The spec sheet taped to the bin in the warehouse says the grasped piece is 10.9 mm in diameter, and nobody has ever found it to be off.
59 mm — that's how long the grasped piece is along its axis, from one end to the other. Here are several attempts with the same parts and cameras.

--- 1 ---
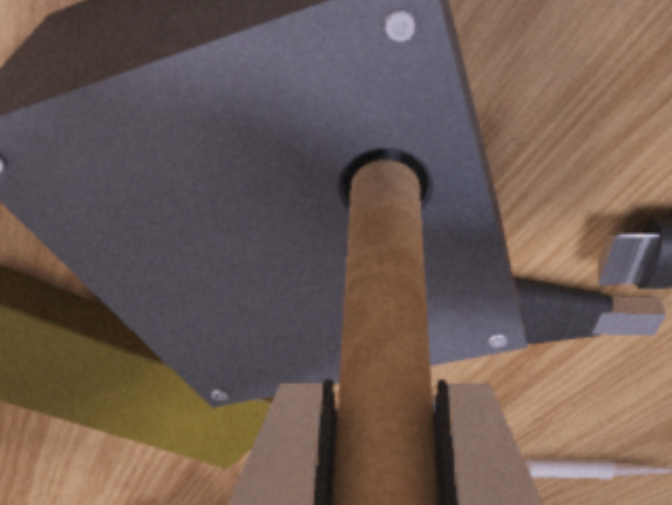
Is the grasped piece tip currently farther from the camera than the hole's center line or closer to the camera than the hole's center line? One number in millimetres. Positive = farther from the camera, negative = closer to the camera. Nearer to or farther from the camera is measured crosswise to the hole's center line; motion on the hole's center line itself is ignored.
0.0
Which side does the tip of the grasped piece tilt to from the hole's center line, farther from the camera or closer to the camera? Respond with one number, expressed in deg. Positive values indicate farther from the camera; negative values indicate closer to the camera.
0
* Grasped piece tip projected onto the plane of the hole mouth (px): (385, 188)
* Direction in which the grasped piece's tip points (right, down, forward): [0.00, -0.74, 0.67]

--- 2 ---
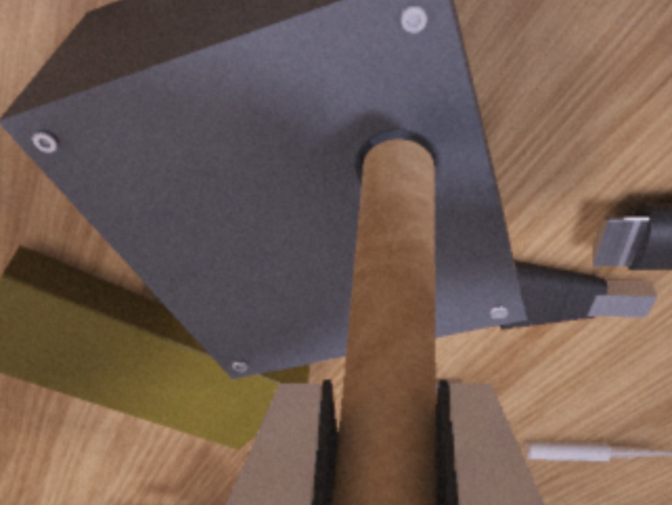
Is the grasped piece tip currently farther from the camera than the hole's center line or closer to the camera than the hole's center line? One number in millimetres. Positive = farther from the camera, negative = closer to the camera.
-8.0
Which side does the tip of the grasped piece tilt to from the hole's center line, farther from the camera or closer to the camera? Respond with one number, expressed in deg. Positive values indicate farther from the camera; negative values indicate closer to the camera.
-6
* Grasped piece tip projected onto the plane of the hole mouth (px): (397, 126)
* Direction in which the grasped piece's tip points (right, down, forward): [0.04, -0.80, 0.60]

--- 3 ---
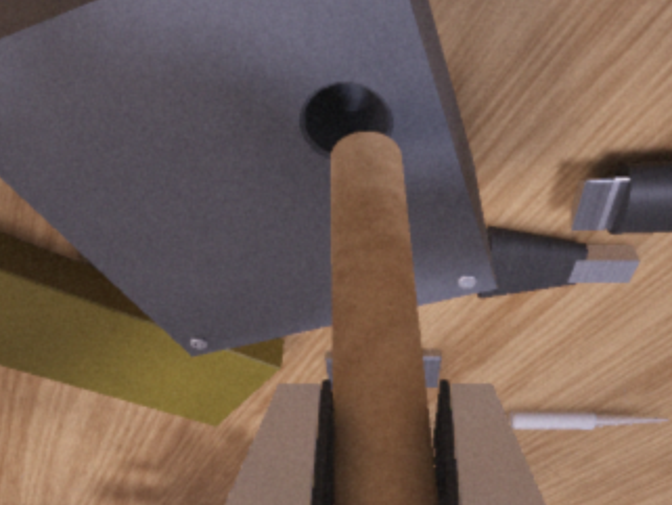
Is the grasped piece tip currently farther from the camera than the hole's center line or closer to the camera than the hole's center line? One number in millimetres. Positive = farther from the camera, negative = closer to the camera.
-0.2
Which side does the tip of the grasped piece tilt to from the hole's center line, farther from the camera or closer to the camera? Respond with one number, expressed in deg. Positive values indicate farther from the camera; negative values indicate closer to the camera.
-5
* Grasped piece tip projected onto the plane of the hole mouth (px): (366, 124)
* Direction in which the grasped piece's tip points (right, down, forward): [-0.06, -0.82, 0.57]

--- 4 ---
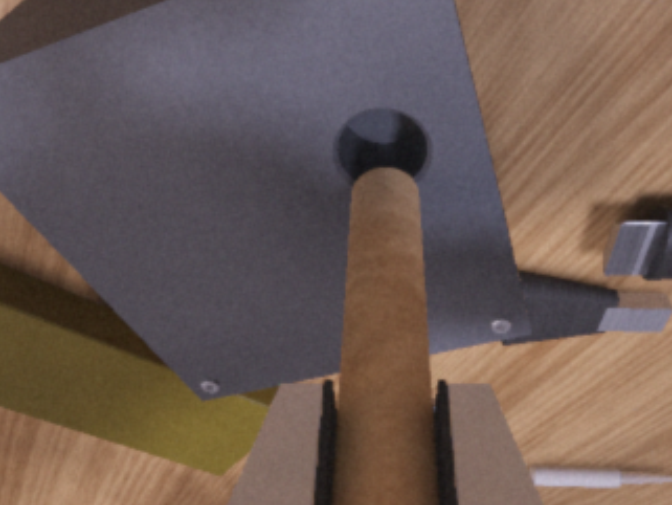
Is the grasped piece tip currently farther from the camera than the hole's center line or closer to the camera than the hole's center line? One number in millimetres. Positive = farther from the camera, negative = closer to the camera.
+7.8
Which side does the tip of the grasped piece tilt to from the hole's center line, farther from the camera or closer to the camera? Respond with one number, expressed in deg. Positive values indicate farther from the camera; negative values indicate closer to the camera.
0
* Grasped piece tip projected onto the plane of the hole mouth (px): (385, 195)
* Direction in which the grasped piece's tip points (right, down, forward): [0.00, -0.71, 0.70]

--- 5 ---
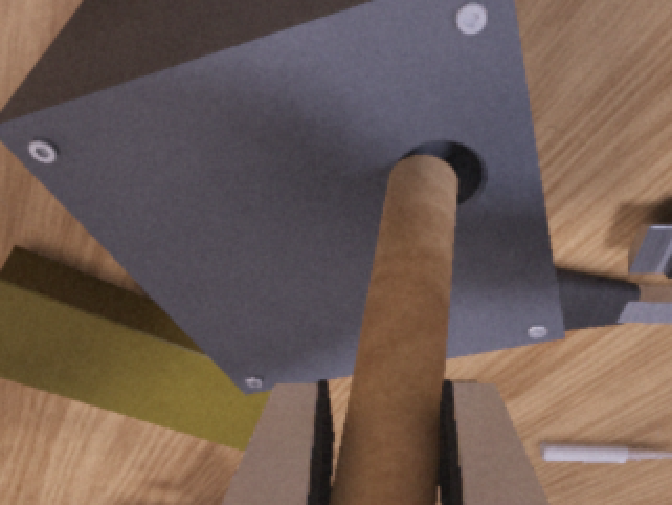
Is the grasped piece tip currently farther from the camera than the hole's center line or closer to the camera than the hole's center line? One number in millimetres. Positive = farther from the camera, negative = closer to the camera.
-0.3
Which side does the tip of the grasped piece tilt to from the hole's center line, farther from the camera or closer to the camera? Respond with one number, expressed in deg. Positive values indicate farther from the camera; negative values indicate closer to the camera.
+1
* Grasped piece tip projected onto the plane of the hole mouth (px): (422, 180)
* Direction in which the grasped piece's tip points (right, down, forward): [0.12, -0.75, 0.65]

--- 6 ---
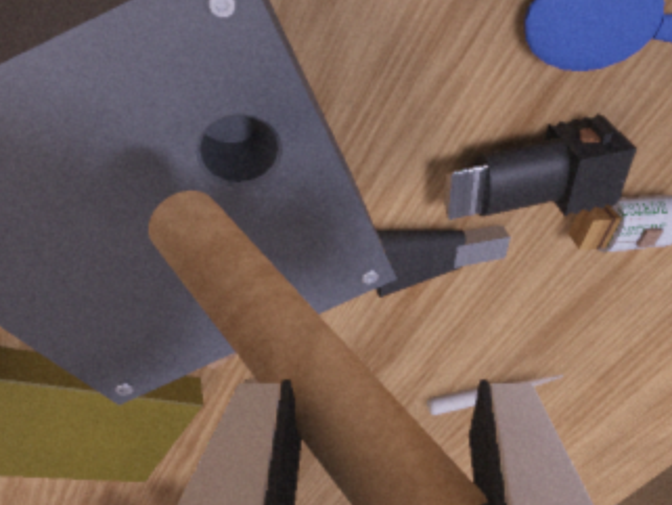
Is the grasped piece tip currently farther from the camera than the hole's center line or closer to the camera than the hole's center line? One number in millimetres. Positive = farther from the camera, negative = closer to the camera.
-3.0
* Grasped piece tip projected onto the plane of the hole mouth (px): (176, 144)
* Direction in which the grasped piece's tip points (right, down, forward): [-0.62, -0.59, 0.52]

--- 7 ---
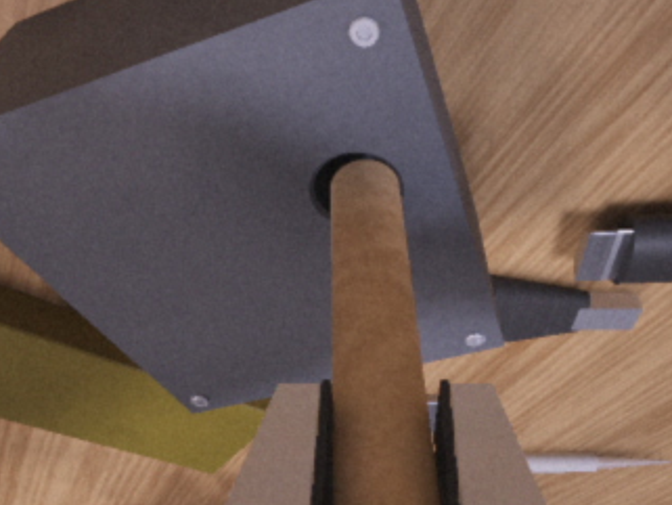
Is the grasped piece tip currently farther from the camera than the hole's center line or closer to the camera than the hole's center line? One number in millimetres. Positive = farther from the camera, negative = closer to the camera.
-0.9
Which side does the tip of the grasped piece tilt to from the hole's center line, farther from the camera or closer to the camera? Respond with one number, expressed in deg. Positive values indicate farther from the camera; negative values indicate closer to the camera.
0
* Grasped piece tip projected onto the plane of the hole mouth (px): (364, 187)
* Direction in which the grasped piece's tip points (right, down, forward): [-0.07, -0.74, 0.67]

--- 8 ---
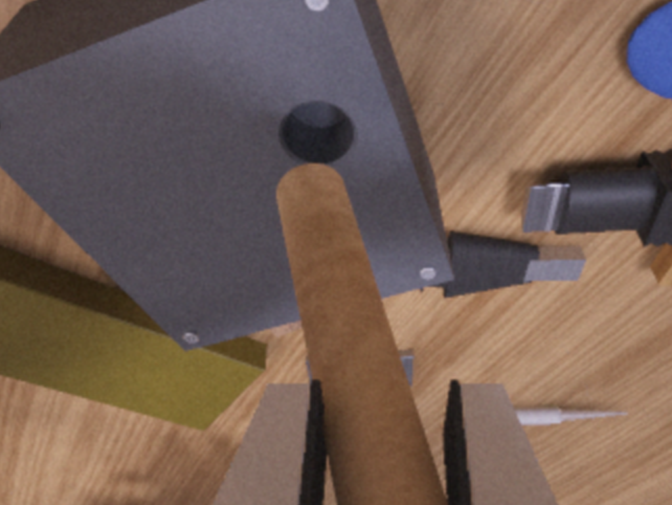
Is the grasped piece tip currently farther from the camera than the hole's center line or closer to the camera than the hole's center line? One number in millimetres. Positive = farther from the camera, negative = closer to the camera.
-6.1
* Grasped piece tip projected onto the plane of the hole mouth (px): (314, 107)
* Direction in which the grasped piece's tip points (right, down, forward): [-0.24, -0.72, 0.65]
